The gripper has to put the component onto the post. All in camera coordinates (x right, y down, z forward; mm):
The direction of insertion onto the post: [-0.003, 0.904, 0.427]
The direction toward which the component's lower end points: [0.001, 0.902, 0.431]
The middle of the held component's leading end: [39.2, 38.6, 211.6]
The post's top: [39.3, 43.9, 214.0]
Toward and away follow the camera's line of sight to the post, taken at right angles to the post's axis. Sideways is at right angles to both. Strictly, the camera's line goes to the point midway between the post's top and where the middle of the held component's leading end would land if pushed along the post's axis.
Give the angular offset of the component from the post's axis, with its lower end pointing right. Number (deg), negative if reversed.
0

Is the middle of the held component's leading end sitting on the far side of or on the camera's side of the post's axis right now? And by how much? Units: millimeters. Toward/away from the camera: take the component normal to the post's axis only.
0.0 mm

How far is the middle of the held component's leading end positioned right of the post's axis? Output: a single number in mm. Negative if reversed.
-0.1
